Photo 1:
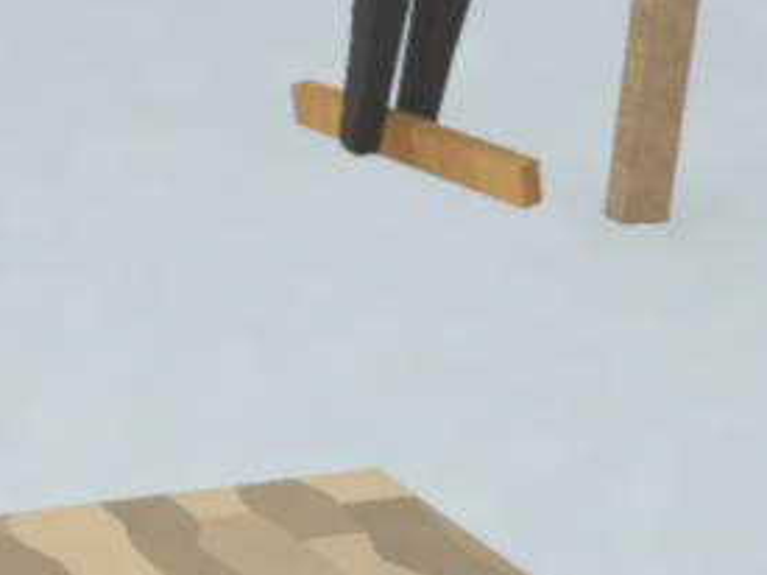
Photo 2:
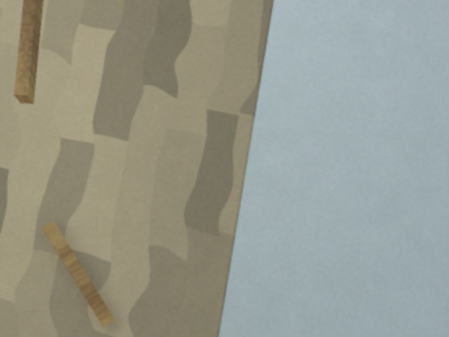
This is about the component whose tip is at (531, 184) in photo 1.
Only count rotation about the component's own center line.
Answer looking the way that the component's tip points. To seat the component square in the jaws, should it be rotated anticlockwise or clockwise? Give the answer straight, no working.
anticlockwise

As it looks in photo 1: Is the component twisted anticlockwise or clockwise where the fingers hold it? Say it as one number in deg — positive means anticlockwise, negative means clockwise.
+16

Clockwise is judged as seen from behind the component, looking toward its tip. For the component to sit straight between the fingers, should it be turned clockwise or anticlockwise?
anticlockwise

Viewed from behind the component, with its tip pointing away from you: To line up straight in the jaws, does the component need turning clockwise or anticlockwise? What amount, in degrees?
anticlockwise, 16 degrees
